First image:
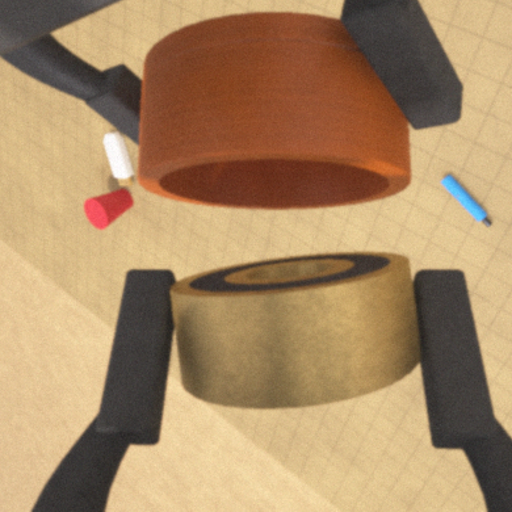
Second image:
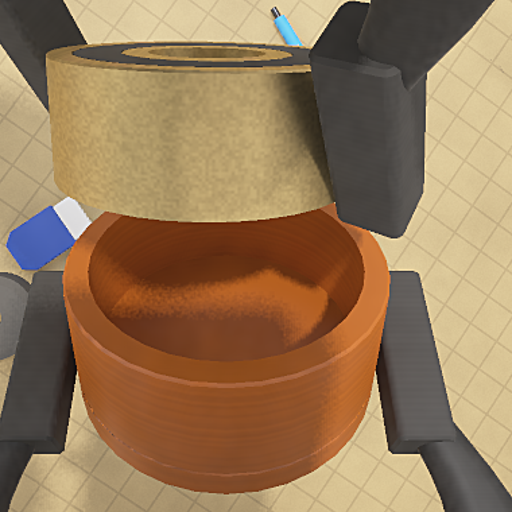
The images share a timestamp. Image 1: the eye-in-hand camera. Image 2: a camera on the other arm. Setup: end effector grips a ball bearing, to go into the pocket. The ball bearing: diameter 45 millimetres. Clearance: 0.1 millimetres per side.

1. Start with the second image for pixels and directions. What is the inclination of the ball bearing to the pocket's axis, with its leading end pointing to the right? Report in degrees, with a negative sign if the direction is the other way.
-1
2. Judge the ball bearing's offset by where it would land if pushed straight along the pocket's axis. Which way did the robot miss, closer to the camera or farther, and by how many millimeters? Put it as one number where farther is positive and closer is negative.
+0.7 mm
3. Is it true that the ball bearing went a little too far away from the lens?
Yes
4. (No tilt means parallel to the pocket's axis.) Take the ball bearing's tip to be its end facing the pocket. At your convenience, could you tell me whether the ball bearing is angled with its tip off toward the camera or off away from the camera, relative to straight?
Toward
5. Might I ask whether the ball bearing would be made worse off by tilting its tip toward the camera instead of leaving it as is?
Yes
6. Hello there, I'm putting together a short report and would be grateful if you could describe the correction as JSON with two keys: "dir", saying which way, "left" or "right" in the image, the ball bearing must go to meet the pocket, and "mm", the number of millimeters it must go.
{"dir": "right", "mm": 3.1}
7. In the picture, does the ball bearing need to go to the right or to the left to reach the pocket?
It needs to go to the right.
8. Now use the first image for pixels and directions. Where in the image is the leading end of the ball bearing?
[289, 270]
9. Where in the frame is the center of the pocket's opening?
[274, 187]
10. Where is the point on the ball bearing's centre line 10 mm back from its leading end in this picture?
[295, 322]
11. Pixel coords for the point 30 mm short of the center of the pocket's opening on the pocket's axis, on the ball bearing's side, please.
[273, 344]
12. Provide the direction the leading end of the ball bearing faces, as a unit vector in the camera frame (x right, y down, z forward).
[-0.12, -0.99, 0.01]
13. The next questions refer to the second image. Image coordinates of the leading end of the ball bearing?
[206, 168]
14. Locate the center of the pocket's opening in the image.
[226, 256]
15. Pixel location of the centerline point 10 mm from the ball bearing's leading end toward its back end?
[206, 104]
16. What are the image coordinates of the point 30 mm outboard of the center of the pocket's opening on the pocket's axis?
[226, 87]
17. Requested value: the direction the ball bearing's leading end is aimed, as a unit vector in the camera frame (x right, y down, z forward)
[-0.02, 0.96, 0.29]
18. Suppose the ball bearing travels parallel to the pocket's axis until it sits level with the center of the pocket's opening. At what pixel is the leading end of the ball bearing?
[207, 253]
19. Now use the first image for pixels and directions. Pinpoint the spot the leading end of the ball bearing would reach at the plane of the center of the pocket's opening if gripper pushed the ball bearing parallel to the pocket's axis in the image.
[289, 186]
